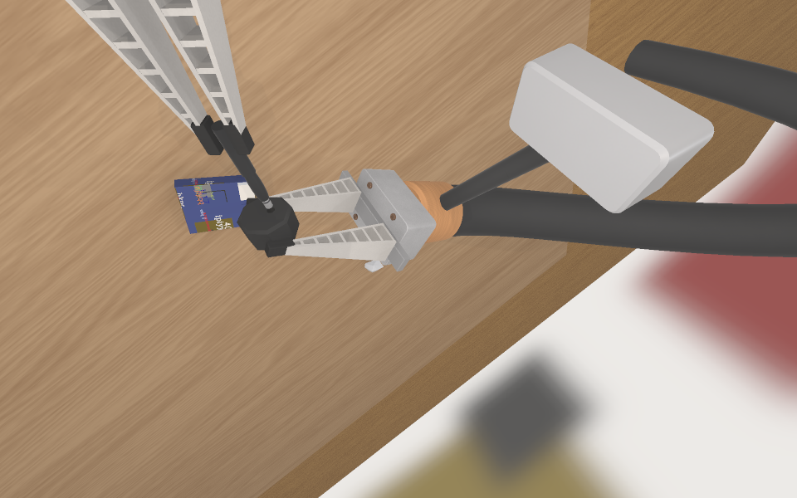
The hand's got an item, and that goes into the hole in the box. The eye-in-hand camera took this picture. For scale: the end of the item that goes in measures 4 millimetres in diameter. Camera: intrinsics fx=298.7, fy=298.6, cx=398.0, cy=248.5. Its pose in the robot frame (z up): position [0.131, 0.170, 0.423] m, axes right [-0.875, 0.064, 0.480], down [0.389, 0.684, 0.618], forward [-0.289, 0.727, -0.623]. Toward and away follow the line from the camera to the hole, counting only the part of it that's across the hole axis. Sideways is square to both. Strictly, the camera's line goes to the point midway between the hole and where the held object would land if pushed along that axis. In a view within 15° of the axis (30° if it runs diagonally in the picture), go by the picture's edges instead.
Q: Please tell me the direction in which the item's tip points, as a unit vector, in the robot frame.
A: [-0.07, 0.98, -0.18]
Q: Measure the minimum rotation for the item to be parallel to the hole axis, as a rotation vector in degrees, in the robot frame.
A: [3, 0, -3]
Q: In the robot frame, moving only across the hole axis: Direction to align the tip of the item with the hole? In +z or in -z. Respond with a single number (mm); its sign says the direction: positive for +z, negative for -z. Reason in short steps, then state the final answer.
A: Move right ≈ -0.3 mm, along [-1.00, -0.03, -0.06]
Move away from the camera ≈ -1.2 mm, along [0.06, -0.13, -0.99]
z: -0.3 × -0.06 + -1.2 × -0.99 = 1.2 mm
Answer: 1.2
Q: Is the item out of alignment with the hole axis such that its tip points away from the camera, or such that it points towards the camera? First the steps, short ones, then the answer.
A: Tip at (269, 206)
50 mm back along its center line: (221, 128)
If it were straight, that would be at (225, 122)
The difference has a component of 3.4 px towards the camera
At about 1.24 px/mm, that's 3.4 / 1.24 = 2.7 mm
Its tail end leans asin(2.7 / 50) = 3° that way, so its tip points away from the camera
Answer: Away
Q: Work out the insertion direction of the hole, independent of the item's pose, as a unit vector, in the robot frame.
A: [-0.02, 0.99, -0.13]
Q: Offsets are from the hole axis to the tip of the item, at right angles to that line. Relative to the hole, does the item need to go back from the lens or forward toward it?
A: Forward toward the lens, 1.2 mm.
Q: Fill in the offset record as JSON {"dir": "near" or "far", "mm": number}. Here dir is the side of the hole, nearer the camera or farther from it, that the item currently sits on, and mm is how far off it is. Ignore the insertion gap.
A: {"dir": "far", "mm": 1.2}
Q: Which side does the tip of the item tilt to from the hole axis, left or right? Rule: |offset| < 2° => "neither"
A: Right
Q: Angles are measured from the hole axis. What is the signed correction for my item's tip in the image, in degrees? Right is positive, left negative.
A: -3°
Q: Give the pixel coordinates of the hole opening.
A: (270, 210)
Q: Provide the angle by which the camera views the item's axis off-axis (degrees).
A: 46
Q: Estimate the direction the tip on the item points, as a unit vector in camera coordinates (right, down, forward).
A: [0.03, 0.53, 0.85]
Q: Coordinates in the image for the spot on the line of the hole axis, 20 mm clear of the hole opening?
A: (256, 182)
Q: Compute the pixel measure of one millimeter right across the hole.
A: 1.9
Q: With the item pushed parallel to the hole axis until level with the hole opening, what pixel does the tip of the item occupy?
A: (270, 208)
